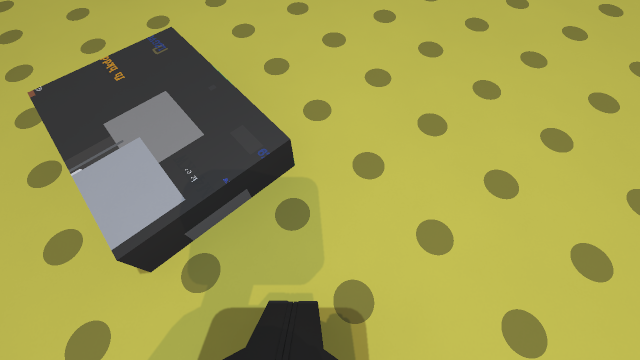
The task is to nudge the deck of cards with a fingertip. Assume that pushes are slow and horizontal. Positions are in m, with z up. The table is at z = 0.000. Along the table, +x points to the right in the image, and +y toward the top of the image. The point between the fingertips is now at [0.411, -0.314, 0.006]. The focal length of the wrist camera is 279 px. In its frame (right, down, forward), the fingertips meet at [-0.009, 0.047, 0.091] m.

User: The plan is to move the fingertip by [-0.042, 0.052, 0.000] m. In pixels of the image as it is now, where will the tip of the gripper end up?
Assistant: [198, 181]

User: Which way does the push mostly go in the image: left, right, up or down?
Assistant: up

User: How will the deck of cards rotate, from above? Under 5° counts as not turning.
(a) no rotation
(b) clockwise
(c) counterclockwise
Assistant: a
